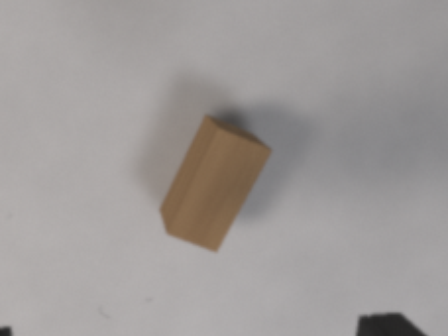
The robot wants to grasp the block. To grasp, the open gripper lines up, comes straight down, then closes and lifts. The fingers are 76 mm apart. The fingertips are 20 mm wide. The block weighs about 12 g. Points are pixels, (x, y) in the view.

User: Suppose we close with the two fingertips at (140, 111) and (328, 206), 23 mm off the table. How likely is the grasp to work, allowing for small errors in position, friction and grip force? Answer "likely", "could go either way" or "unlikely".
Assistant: could go either way
